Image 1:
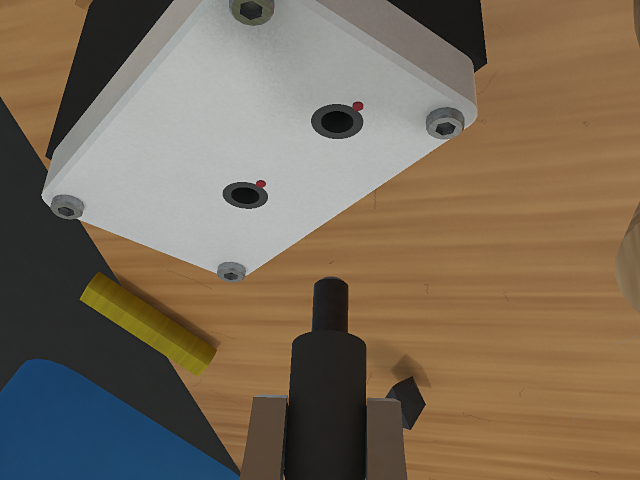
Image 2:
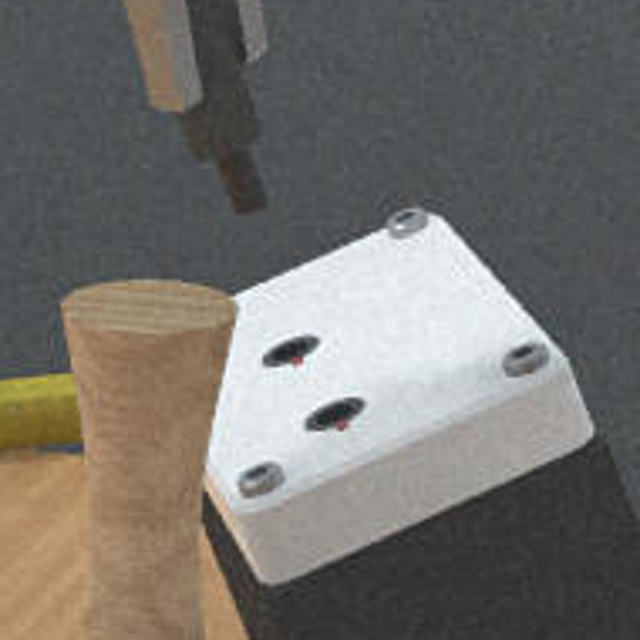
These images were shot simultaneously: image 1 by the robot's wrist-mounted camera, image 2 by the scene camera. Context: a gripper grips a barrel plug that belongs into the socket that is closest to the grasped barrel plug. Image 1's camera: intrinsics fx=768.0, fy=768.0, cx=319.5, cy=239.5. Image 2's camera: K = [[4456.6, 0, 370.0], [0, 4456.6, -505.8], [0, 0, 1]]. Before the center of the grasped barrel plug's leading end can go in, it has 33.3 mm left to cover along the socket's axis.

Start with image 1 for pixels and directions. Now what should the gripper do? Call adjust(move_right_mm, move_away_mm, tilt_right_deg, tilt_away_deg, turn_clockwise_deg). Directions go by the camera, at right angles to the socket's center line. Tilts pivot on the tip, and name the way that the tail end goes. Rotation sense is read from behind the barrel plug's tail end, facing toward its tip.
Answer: adjust(0.1, 0.0, 0, 0, 0)
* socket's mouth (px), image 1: (337, 122)
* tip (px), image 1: (331, 282)
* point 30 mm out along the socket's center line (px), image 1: (332, 264)
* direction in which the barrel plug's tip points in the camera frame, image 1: [0.04, -0.84, 0.54]
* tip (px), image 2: (254, 210)
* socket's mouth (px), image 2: (334, 414)
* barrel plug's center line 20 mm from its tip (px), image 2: (205, 86)
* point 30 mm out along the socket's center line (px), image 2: (262, 231)
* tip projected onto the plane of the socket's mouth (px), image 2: (334, 414)
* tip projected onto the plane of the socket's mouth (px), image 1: (336, 121)

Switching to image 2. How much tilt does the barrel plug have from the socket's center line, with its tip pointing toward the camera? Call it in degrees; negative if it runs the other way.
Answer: 0
